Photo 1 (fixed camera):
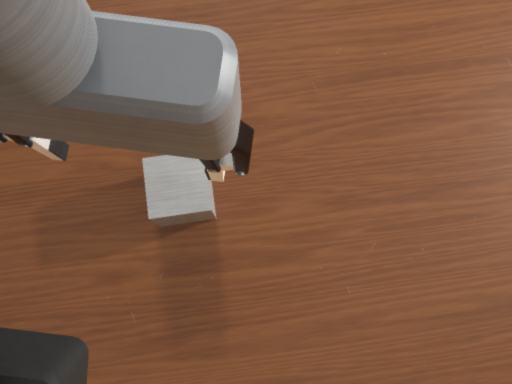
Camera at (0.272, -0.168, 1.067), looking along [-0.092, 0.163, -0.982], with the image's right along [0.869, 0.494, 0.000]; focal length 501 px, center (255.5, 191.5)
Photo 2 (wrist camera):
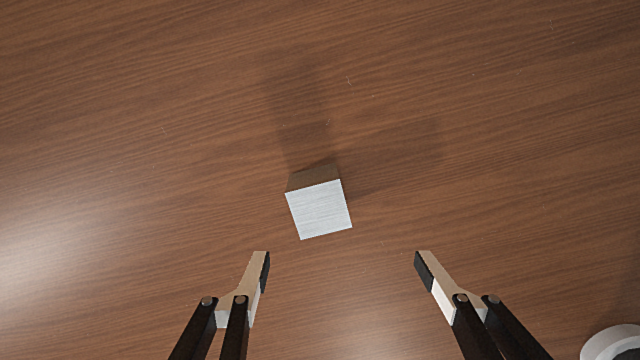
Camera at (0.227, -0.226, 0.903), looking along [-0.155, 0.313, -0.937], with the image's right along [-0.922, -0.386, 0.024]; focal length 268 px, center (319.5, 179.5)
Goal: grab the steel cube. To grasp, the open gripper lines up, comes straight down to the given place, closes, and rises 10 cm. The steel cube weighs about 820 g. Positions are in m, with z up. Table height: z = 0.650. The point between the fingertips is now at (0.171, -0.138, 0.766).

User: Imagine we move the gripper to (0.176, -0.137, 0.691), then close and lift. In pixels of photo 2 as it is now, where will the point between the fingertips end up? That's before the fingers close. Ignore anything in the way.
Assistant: (328, 203)

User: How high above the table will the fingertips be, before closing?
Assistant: 0.041 m

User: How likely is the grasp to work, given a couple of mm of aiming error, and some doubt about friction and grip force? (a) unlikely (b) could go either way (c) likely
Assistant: c

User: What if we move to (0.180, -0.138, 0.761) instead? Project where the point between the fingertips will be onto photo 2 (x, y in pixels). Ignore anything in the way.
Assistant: (328, 248)

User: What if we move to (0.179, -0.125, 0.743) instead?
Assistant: (322, 248)

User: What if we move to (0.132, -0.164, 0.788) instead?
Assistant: (435, 269)

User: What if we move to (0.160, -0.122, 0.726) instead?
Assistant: (341, 246)

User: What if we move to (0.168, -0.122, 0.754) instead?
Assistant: (335, 266)

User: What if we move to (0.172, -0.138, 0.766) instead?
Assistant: (341, 257)

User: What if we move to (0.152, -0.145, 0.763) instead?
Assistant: (374, 256)

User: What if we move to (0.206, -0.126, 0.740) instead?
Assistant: (286, 233)
